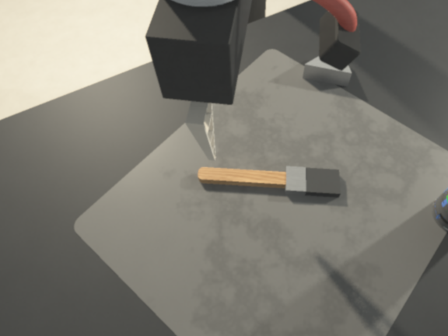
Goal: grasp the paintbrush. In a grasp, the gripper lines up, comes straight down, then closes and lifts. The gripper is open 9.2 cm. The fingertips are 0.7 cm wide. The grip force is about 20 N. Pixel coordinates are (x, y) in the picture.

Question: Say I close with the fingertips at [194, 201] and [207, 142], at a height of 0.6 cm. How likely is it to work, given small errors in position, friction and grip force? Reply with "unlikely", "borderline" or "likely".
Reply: borderline
